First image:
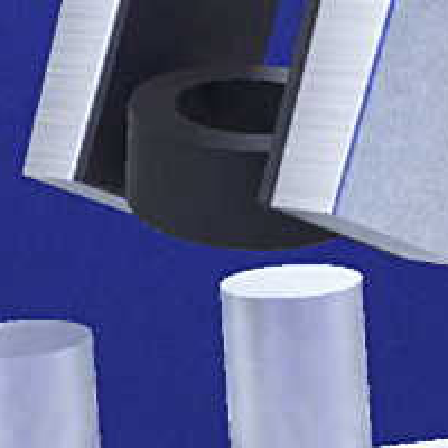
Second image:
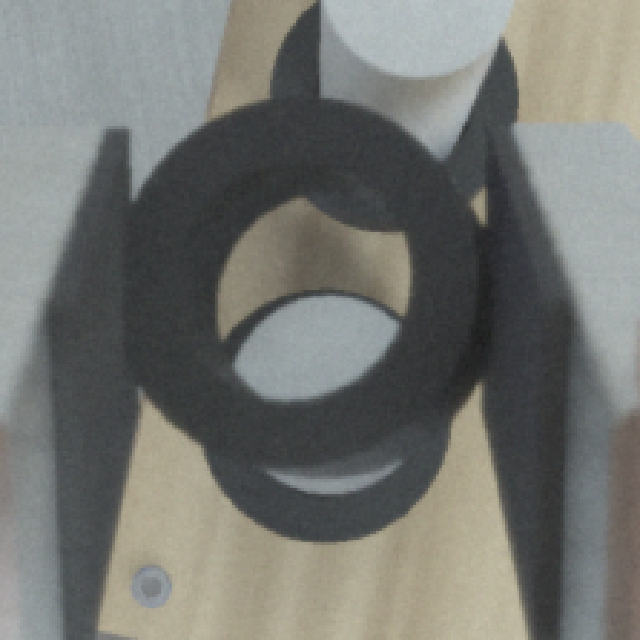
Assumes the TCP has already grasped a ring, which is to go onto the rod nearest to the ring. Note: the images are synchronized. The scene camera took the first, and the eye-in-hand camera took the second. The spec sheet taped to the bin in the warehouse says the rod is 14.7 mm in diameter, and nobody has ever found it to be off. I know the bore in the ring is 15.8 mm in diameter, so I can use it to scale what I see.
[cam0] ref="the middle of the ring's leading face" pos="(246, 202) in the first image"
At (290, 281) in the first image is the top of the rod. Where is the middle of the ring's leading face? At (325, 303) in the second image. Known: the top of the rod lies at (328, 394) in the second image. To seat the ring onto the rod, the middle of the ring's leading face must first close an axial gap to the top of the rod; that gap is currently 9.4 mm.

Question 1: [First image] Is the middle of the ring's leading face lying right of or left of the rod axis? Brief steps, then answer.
Leading end at (246, 202), rod at (290, 281)
Gap along the axis ≈ 9.4 mm
Pushed straight on, it lands at (252, 293)
Its miss has a component of 38.9 px left
Scale that way ≈ 9.71 px/mm
Offset = 38.9 / 9.71 = 4.0 mm
Final answer: Left
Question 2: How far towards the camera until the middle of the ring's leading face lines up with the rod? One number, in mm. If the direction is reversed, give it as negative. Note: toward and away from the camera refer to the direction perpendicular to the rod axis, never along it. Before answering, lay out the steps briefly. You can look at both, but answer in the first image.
Leading end at (246, 202), rod at (290, 281)
Gap along the axis ≈ 9.4 mm
Pushed straight on, it lands at (252, 293)
Its miss has a component of 9.7 px closer to the camera
Scale that way ≈ 2.22 px/mm
Offset = 9.7 / 2.22 = 4.4 mm
Final answer: -4.4
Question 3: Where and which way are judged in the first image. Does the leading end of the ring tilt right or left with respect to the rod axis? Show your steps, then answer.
Leading end at (246, 202)
10 mm back along its center line: (251, 110)
If it were straight, that would be at (240, 105)
The difference has a component of 10.8 px right
At about 9.88 px/mm, that's 10.8 / 9.88 = 1.1 mm
Its tail end leans asin(1.1 / 10) = 6° that way, so its leading end points left
Final answer: Left
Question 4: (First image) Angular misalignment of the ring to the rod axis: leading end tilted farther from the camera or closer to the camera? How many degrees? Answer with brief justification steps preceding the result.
If it were straight, the ring would be seen about 79° from end-on
It's seen about 67° from end-on
Its tail end leans 79 - 67 = 12° closer to the camera, so its leading end points farther from the camera
Final answer: Farther, 12°
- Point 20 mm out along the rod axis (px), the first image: (278, 90)
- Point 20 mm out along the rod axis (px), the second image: (331, 380)
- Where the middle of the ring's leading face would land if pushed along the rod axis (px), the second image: (324, 314)
